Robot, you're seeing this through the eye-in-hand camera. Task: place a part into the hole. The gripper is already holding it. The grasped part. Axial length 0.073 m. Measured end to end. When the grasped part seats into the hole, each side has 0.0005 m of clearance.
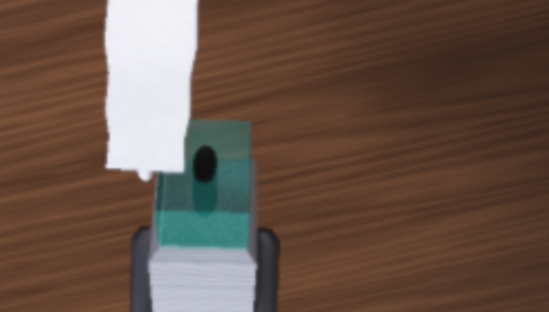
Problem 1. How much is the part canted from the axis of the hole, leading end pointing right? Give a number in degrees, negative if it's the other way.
-4
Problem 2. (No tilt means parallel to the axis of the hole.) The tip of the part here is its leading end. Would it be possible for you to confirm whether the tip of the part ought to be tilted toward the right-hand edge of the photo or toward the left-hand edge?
It ought to be tilted toward the right-hand edge.
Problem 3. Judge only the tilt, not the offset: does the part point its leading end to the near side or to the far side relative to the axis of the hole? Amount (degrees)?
3 deg to the far side
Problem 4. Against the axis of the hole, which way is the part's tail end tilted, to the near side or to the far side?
near side
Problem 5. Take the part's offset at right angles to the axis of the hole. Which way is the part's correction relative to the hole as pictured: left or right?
Right
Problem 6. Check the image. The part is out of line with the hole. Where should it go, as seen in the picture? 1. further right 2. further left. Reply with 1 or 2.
1
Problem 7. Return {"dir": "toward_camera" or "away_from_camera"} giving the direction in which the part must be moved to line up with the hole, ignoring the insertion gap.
{"dir": "away_from_camera"}
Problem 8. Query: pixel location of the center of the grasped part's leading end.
(146, 163)
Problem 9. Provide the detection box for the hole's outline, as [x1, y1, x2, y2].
[192, 145, 217, 183]
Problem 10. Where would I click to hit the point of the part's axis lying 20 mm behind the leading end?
(150, 84)
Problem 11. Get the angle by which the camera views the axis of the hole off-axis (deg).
36
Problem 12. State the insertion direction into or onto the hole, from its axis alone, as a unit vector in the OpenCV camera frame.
[-0.03, 0.67, 0.74]
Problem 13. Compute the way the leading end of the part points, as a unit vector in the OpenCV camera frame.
[-0.11, 0.63, 0.77]
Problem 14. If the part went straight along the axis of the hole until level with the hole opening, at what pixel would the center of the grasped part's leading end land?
(148, 180)
